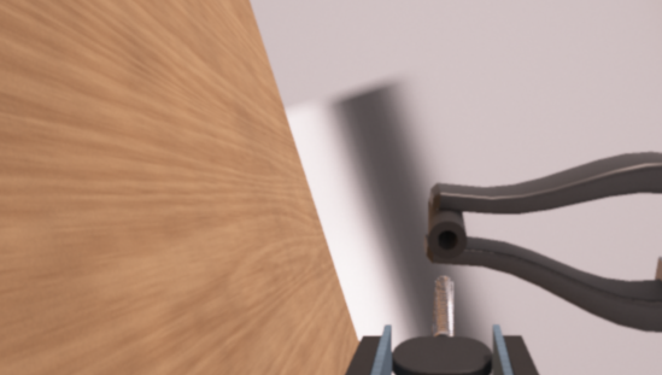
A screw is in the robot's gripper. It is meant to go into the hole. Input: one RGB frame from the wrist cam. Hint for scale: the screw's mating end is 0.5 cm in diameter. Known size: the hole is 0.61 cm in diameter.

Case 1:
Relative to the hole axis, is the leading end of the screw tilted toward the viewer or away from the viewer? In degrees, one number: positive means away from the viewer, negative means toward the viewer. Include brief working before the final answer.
If it were straight, the screw would be seen about 25° from end-on
It's seen about 22° from end-on
Its tail end leans 25 - 22 = 3° toward the viewer, so its leading end points away from the viewer
Final answer: 3
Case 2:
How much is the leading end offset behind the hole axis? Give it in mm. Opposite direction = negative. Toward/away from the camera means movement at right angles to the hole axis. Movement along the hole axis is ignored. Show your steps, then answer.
Leading end at (444, 284), hole at (447, 240)
Gap along the axis ≈ 10.4 mm
Pushed straight in, it lands at (443, 268)
Its miss has a component of 28.2 px away from the viewer
Scale that way ≈ 3.25 px/mm
Offset = 28.2 / 3.25 = 8.7 mm
Final answer: 8.7
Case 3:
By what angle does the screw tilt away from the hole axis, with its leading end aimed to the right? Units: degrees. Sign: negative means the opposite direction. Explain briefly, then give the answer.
Leading end at (444, 284)
30 mm back along its center line: (442, 335)
If it were straight, that would be at (447, 342)
The difference has a component of 4.5 px to the left
At about 4.47 px/mm, that's 4.5 / 4.47 = 1.0 mm
Its tail end leans asin(1.0 / 30) = 2° that way, so its leading end points to the right
Final answer: 2
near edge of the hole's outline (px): (446, 230)
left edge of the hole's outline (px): (437, 240)
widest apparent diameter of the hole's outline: 21 px
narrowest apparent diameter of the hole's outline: 20 px
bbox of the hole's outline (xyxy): [437, 230, 458, 250]
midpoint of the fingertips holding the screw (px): (442, 359)
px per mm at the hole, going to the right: 3.4
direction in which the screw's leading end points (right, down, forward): [0.02, -0.08, 1.00]
